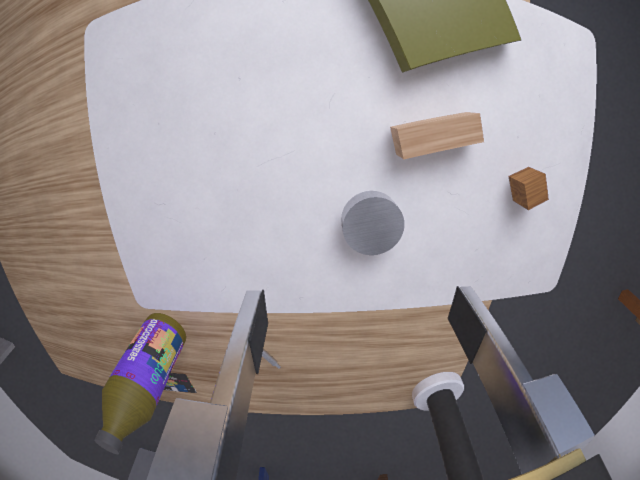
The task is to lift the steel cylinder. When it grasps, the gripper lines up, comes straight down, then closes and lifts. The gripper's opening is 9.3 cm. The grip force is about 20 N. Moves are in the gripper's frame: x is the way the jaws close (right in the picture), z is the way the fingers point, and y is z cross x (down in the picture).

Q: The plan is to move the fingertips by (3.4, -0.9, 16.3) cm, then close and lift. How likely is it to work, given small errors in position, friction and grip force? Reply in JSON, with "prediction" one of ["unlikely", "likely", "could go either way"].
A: {"prediction": "unlikely"}

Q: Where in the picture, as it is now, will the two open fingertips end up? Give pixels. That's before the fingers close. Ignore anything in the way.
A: (327, 192) and (419, 194)

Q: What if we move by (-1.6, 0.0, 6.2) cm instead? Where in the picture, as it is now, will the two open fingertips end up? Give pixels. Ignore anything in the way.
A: (257, 248) and (396, 247)

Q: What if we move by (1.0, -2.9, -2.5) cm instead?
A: (277, 288) and (508, 281)
